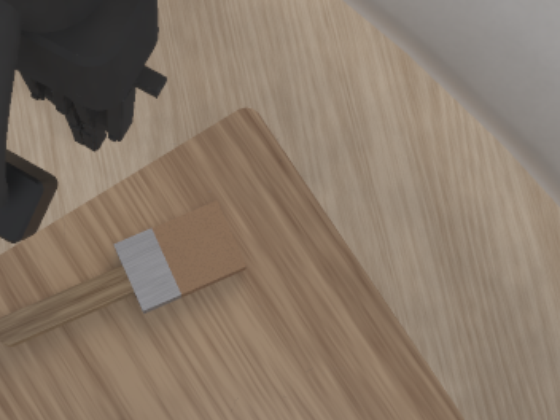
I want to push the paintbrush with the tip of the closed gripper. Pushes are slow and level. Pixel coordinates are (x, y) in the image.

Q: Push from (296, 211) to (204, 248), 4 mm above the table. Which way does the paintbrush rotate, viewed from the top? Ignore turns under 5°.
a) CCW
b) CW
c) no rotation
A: c
